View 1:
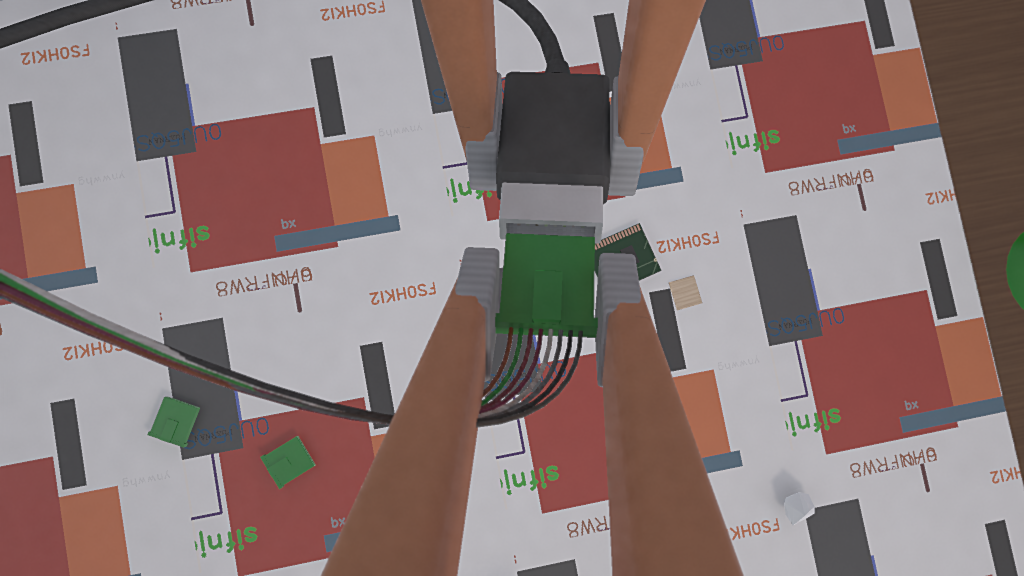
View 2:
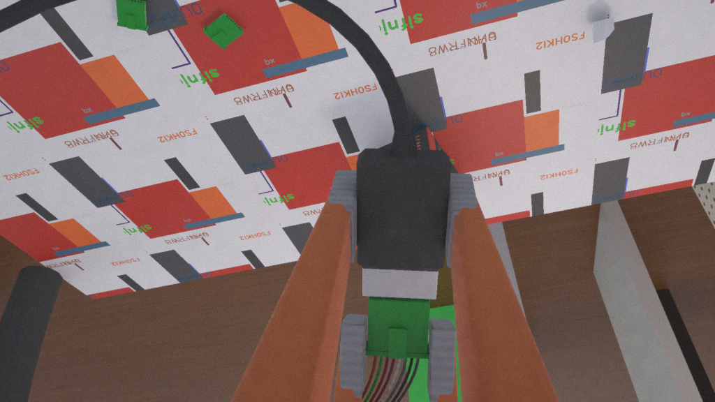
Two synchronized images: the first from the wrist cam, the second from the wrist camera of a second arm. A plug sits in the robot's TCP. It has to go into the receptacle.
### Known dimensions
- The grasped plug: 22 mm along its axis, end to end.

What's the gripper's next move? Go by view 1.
It's lined up and straight, so guide it straight in.
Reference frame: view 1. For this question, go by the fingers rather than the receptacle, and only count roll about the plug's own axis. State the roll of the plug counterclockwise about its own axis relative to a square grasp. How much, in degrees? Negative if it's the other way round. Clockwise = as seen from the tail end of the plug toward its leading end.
0
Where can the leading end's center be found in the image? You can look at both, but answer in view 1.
(550, 240)
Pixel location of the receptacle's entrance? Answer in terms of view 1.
(550, 231)
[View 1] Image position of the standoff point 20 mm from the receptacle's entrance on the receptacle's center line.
(546, 310)
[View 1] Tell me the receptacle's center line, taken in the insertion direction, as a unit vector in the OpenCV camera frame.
[0.06, -0.85, 0.52]
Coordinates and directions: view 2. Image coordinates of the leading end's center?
(399, 296)
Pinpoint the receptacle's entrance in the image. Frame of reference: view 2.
(399, 290)
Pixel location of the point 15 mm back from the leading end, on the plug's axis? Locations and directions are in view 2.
(397, 334)
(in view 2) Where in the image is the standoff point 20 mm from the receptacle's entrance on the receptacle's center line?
(397, 341)
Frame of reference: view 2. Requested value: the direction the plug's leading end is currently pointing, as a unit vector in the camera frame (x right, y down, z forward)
[-0.01, -0.90, -0.44]
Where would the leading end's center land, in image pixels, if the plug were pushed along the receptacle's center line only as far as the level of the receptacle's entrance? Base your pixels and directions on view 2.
(399, 290)
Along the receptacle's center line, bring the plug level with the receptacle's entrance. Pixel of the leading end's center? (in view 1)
(550, 231)
